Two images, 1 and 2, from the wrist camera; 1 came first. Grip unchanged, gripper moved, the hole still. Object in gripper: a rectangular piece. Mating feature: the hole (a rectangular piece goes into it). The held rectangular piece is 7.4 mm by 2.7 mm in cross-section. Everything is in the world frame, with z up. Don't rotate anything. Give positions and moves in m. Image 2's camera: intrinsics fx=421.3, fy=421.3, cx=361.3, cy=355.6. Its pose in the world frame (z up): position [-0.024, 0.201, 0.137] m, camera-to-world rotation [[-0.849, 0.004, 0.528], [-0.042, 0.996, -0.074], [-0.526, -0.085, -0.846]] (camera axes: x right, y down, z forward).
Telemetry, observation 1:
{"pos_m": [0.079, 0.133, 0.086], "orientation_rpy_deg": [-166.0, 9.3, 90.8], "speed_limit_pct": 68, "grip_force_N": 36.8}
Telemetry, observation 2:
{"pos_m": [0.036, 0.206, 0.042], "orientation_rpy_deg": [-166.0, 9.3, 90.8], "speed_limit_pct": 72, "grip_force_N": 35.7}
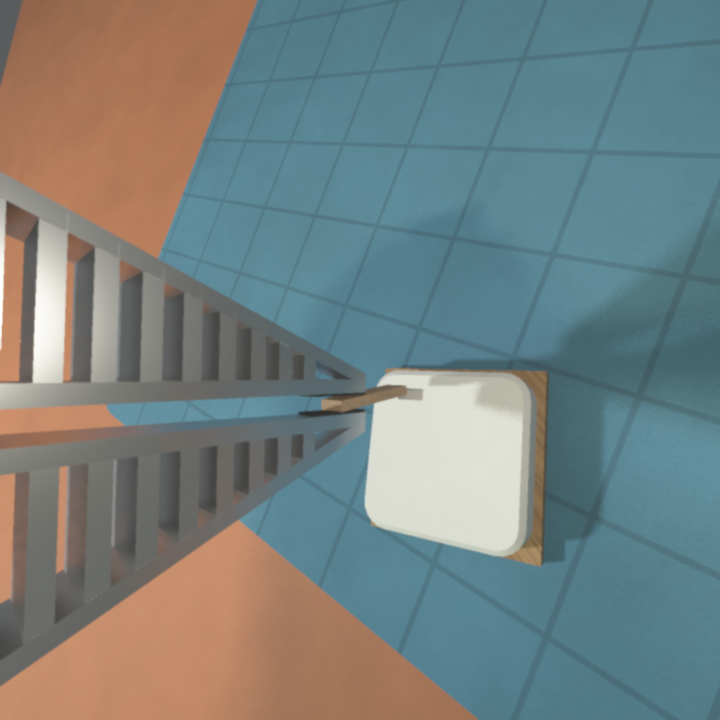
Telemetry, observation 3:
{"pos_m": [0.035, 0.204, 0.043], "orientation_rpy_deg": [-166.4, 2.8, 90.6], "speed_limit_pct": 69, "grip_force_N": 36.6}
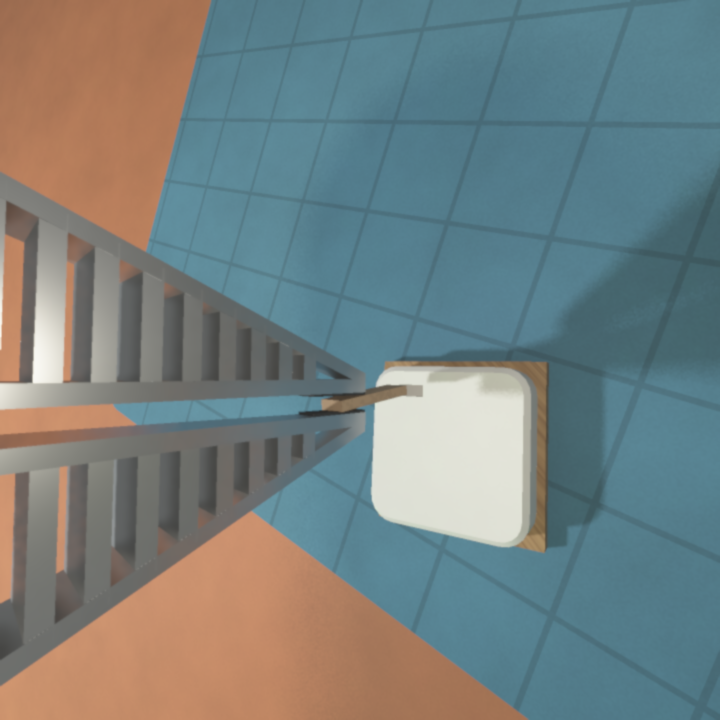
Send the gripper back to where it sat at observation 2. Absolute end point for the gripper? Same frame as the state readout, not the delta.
[0.036, 0.206, 0.042]

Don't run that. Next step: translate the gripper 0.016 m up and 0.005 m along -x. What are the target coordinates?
[0.030, 0.204, 0.059]

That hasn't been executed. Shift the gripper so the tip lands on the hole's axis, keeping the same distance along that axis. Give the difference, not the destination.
[0.000, 0.000, 0.000]
